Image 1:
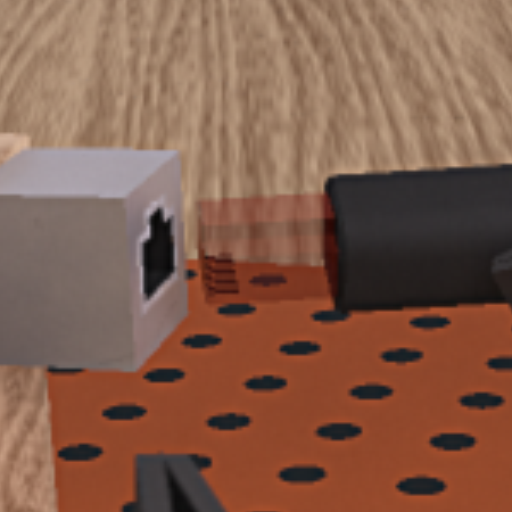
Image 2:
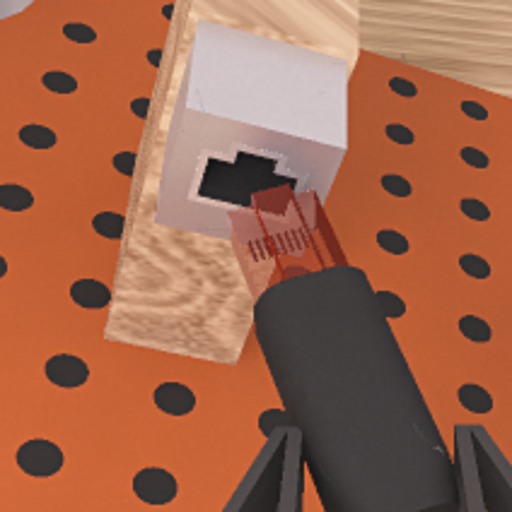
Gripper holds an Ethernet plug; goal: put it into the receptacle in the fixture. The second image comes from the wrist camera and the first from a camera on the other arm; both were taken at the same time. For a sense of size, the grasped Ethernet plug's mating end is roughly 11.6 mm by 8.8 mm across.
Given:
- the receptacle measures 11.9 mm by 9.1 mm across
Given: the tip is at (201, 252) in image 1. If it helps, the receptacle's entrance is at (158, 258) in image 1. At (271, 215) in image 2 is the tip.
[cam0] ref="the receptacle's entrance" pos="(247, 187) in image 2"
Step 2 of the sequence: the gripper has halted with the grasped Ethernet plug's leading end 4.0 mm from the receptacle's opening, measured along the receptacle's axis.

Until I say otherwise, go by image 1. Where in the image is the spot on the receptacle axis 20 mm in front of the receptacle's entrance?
(330, 263)

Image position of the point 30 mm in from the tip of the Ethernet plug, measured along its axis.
(461, 236)

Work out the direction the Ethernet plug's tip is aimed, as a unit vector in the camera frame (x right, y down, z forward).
[-1.00, 0.06, 0.01]

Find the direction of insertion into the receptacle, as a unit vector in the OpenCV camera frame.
[-0.93, -0.04, 0.36]

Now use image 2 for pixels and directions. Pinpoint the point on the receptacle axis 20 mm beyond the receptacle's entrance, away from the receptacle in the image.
(238, 296)

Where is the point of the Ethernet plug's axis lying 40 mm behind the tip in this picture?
(381, 472)

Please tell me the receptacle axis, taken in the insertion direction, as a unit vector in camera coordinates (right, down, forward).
[-0.01, -0.75, 0.66]

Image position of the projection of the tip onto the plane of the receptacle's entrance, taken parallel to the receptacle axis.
(273, 195)

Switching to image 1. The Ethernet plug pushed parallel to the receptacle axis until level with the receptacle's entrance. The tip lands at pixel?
(167, 251)

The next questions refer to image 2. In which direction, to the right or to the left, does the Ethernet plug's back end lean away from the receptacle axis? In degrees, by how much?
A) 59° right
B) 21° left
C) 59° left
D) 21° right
D

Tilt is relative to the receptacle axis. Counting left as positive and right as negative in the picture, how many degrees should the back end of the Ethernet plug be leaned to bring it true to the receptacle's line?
21°

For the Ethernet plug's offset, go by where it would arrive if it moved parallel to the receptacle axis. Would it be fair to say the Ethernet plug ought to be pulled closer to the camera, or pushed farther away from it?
pulled

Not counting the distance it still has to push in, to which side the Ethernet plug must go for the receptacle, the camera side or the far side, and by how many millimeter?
To the camera side, 1 mm.

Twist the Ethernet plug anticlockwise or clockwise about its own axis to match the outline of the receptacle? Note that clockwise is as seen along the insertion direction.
Clockwise

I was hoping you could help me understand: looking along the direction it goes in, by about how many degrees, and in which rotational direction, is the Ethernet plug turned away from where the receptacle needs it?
19° counterclockwise

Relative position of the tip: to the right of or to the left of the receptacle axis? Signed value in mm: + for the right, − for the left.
+3

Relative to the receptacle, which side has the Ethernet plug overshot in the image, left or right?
Right

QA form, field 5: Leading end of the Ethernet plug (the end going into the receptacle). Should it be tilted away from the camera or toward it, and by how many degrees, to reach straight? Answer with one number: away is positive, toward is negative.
6°

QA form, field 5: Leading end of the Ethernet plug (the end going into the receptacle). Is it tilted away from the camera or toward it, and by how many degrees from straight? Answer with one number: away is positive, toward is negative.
-6°
